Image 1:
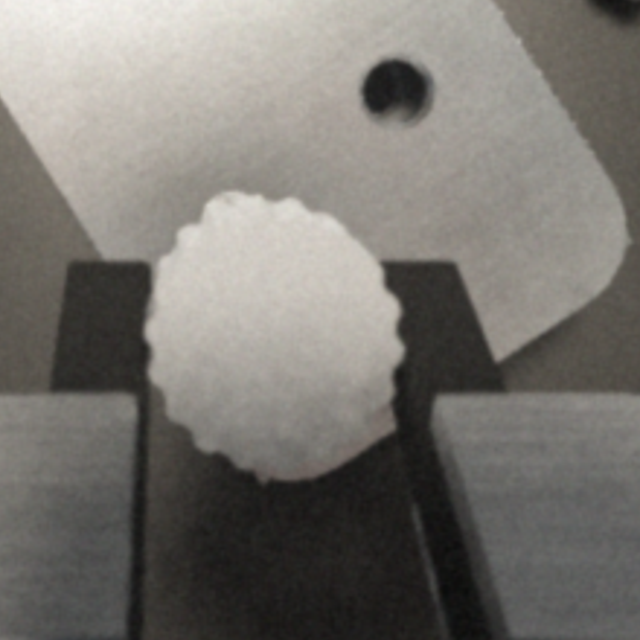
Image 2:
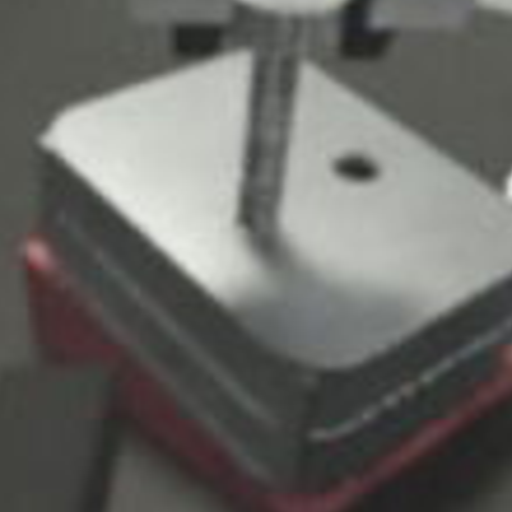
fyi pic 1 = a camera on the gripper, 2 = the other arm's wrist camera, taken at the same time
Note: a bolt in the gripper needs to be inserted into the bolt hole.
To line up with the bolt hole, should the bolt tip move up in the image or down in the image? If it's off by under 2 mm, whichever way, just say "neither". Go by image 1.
up
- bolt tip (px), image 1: x=232, y=222
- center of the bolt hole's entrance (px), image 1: x=396, y=91
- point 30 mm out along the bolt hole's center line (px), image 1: x=445, y=99
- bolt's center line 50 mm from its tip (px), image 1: x=258, y=294
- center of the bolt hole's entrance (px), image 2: x=356, y=166
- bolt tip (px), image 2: x=255, y=221
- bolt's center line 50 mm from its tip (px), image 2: x=277, y=53
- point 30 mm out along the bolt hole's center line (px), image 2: x=372, y=75
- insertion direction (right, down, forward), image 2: [-0.13, 0.86, 0.50]
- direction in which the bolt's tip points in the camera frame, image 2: [-0.13, 0.86, 0.50]
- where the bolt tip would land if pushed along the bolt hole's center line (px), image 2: x=255, y=224
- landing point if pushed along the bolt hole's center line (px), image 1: x=232, y=221
